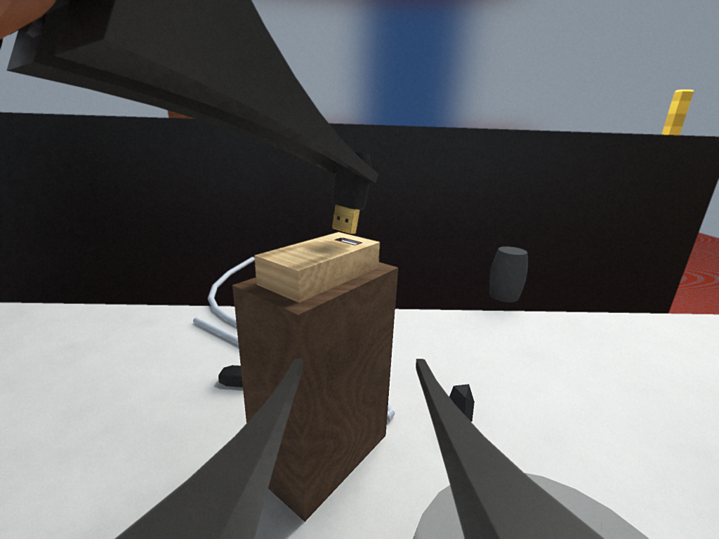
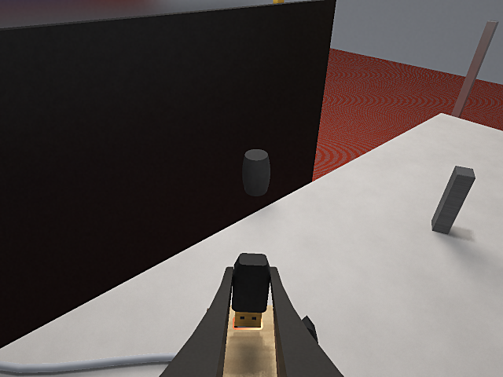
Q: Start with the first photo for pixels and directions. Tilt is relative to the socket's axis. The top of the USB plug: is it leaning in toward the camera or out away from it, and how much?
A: Out away from the camera, 4 degrees
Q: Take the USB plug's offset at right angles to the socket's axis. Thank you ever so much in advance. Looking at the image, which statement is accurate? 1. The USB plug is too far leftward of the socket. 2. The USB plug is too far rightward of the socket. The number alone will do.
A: 1
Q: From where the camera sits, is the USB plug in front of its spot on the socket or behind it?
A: in front
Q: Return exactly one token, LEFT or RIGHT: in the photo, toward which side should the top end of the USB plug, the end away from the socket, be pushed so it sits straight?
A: LEFT
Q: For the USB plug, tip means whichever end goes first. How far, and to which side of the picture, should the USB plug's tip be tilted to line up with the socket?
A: 8° to the right
